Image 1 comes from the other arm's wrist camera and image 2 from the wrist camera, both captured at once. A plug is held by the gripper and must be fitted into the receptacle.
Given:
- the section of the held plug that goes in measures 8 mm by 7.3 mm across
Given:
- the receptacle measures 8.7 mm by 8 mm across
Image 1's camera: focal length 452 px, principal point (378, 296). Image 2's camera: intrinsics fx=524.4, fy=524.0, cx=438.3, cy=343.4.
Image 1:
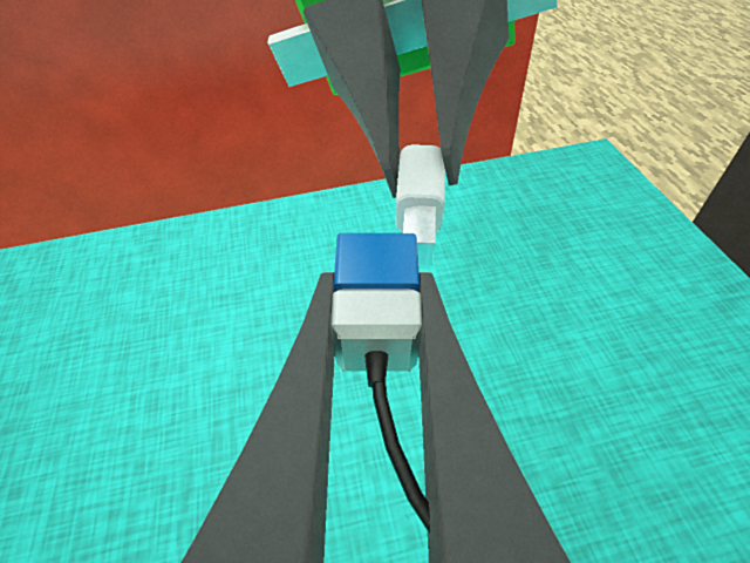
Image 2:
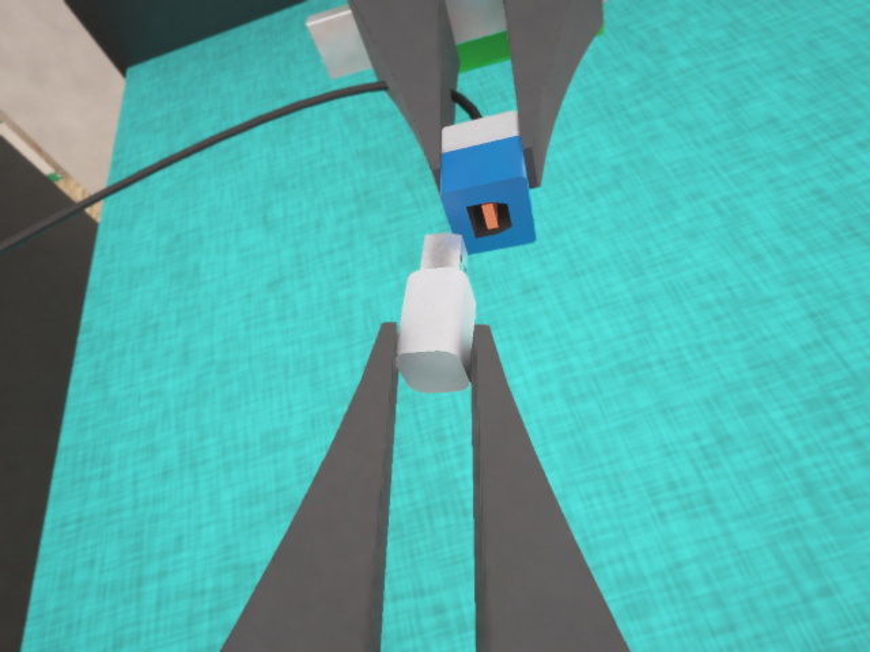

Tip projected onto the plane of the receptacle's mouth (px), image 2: (447, 235)
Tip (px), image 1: (417, 254)
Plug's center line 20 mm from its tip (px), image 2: (438, 323)

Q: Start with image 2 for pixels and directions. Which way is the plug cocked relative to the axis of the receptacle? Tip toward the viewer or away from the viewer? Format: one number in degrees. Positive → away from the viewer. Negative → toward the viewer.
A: -1

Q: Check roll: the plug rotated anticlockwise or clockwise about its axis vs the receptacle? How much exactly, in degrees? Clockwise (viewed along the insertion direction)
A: Clockwise, 1°
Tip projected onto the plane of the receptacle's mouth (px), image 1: (418, 265)
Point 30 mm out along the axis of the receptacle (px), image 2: (497, 338)
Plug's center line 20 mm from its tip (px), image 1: (420, 194)
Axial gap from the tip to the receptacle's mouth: 3.2 mm
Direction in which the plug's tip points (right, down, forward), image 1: [-0.08, 0.82, -0.56]
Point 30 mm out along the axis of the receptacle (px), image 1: (377, 170)

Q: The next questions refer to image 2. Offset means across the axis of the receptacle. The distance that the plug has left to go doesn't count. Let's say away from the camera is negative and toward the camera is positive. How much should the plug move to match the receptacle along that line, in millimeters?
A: +4.0 mm

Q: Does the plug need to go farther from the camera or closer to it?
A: Closer to the camera, by 4.0 mm.
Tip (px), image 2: (447, 246)

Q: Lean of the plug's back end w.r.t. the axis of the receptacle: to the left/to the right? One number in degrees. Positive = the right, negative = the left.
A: -5

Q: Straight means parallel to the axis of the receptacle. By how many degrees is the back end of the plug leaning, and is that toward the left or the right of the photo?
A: 5°, toward the left.
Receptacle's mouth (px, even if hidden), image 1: (376, 259)
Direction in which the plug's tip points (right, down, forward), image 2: [0.09, -0.82, 0.56]
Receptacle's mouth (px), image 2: (490, 219)

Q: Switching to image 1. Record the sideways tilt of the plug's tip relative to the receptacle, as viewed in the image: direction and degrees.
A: Left, 5°

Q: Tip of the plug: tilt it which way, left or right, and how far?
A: 5° to the right
